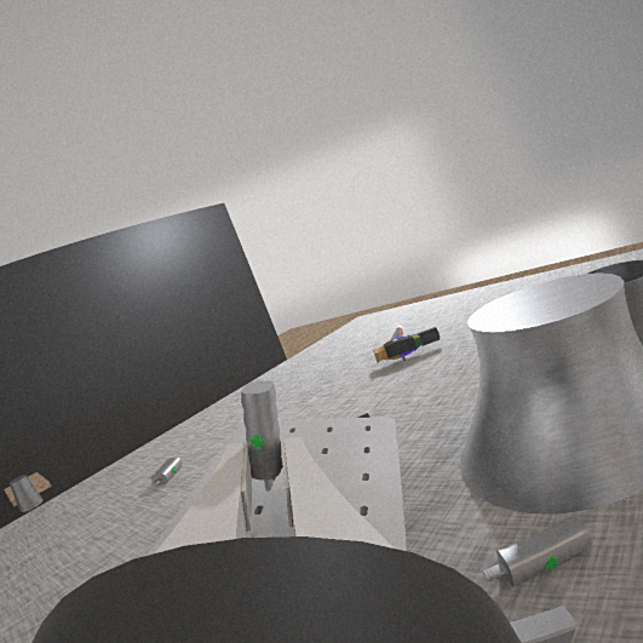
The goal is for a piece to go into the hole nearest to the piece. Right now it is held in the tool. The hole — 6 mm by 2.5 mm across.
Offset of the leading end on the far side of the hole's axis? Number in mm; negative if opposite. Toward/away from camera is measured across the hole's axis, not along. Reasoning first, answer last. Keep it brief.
Leading end at (269, 487), hole at (258, 510)
Gap along the axis ≈ 8.7 mm
Pushed straight in, it lands at (271, 510)
Its miss has a component of 1.5 px to the near side
Scale that way ≈ 1.56 px/mm
Offset = 1.5 / 1.56 = 1.0 mm
=> -1.0
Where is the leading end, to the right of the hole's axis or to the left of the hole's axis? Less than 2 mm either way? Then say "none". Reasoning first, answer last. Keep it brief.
Leading end at (269, 487), hole at (258, 510)
Gap along the axis ≈ 8.7 mm
Pushed straight in, it lands at (271, 510)
Its miss has a component of 13.0 px right
Scale that way ≈ 3.03 px/mm
Offset = 13.0 / 3.03 = 4.3 mm
=> Right
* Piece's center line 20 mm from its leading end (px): (262, 431)
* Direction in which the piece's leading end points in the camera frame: [0.10, 0.97, 0.22]
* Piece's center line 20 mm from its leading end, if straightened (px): (262, 431)
